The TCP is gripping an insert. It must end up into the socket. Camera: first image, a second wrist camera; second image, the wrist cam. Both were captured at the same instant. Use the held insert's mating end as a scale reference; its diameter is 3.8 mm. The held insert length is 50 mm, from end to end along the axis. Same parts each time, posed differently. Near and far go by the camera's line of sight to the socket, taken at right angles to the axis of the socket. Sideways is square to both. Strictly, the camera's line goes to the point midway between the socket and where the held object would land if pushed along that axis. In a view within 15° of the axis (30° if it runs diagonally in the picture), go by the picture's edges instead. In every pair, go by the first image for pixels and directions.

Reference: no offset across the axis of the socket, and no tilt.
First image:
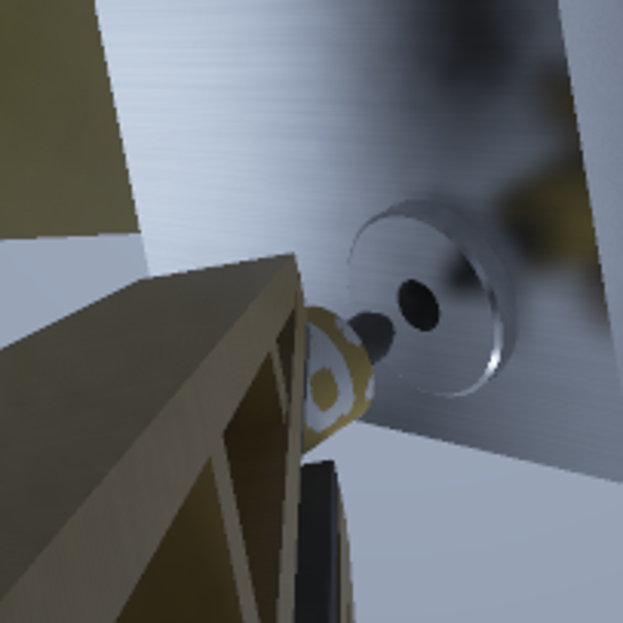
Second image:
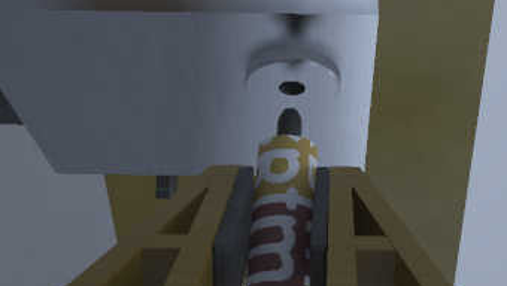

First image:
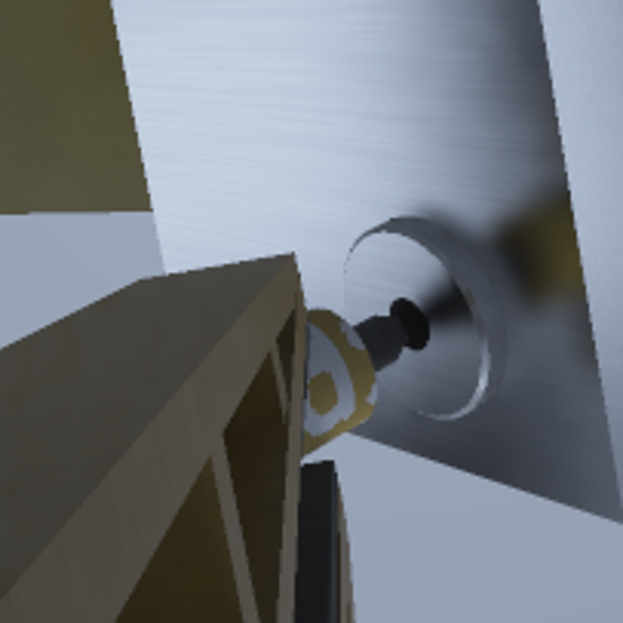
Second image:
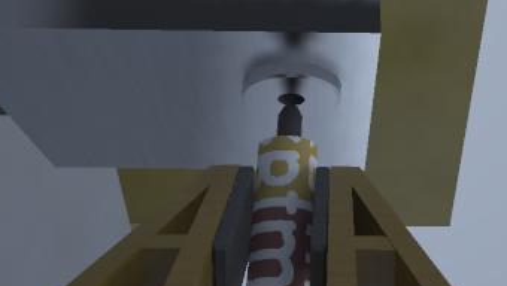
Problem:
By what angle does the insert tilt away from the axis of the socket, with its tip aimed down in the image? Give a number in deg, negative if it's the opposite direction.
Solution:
0
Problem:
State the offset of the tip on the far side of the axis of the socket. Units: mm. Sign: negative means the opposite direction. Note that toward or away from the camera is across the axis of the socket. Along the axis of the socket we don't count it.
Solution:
-0.1

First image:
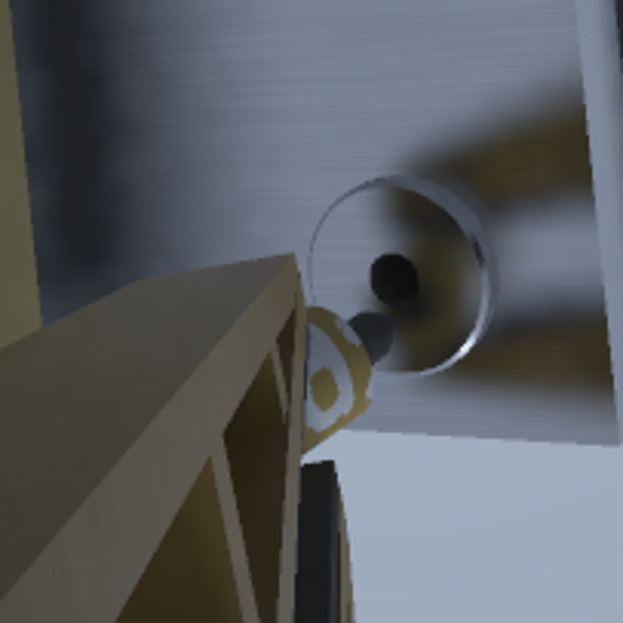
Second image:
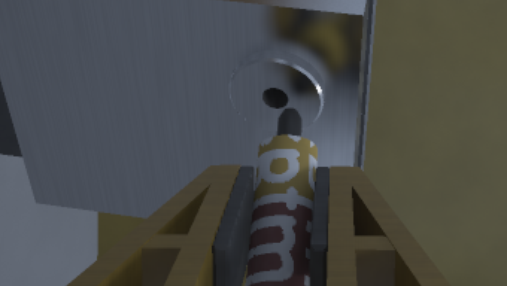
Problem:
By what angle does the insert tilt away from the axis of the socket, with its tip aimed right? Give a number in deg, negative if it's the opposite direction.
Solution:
16
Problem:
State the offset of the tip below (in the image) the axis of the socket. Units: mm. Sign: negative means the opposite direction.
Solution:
3.0
